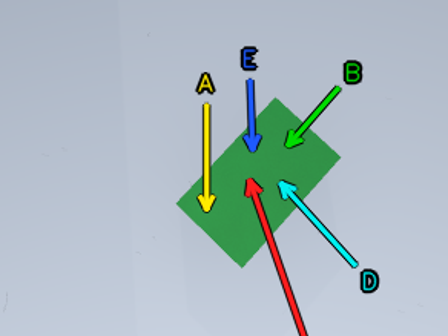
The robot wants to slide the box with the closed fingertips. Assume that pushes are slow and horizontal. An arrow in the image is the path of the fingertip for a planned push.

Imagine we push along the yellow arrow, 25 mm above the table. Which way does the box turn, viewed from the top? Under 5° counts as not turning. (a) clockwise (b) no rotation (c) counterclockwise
c
